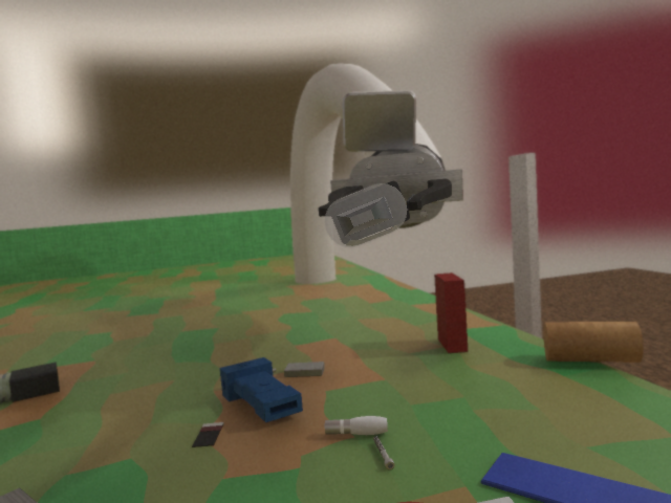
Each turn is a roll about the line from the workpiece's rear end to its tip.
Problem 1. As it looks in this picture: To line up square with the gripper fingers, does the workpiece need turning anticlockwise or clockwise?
clockwise

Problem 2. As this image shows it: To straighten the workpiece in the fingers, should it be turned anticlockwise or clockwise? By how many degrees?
18° clockwise

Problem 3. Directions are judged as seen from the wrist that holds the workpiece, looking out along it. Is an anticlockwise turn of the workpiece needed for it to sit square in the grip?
yes

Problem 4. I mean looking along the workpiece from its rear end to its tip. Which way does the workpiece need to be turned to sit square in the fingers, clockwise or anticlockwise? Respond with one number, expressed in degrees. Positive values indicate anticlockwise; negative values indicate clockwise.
18
